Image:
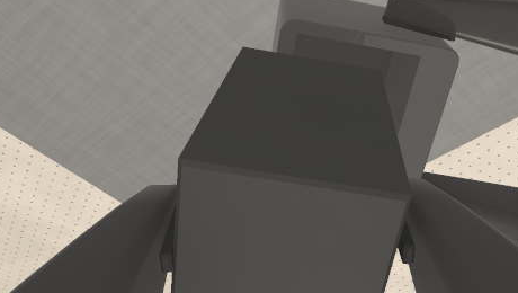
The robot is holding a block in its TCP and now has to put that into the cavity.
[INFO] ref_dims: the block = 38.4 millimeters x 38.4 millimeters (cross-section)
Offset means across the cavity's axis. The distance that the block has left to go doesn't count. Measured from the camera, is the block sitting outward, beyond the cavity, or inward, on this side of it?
Inward
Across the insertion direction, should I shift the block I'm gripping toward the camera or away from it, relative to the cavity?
I should shift it away from the camera.
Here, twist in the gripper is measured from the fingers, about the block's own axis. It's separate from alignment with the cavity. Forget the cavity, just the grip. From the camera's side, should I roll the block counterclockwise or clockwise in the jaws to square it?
counterclockwise
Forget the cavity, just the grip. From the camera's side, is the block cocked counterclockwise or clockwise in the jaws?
clockwise
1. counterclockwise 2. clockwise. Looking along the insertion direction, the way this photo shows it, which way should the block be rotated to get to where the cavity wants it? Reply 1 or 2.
2
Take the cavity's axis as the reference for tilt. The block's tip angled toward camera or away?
away
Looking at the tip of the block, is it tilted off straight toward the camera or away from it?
Away
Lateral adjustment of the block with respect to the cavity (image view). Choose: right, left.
Right
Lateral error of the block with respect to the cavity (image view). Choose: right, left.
Left
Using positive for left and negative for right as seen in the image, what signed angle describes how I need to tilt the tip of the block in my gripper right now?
5°
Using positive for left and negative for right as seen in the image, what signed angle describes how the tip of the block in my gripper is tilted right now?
-5°
